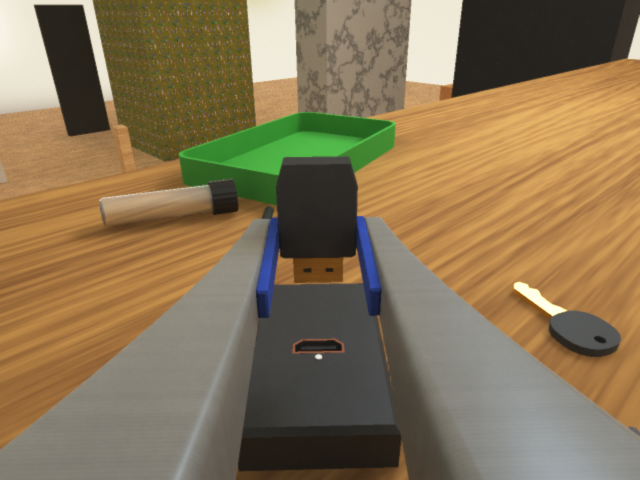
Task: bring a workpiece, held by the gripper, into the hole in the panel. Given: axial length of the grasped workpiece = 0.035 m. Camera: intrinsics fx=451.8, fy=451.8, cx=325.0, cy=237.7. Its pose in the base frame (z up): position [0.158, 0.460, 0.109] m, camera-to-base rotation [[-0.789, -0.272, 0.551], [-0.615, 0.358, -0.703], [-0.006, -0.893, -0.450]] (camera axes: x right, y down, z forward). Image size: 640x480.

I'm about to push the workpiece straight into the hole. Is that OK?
Yes. It's lined up and straight, so push it straight in.
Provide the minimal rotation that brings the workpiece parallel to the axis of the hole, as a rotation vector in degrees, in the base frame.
[0, 0, 0]
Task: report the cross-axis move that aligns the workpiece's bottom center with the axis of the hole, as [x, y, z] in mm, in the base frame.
[0.2, 0.3, 0.0]
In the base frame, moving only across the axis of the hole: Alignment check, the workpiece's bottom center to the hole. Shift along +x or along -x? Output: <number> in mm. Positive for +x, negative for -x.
0.2
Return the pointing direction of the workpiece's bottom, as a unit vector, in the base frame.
[0.00, 0.00, -1.00]
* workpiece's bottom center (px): (318, 278)
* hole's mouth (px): (318, 345)
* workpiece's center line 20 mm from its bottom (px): (317, 215)
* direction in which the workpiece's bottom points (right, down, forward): [0.01, 0.89, 0.45]
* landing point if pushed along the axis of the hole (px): (319, 345)
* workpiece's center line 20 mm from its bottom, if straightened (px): (317, 215)
